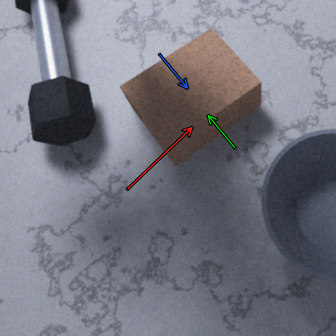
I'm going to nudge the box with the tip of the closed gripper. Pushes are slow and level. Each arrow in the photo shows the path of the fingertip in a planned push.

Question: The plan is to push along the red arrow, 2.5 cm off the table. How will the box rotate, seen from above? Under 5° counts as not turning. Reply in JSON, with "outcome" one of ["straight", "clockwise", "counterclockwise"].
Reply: {"outcome": "counterclockwise"}
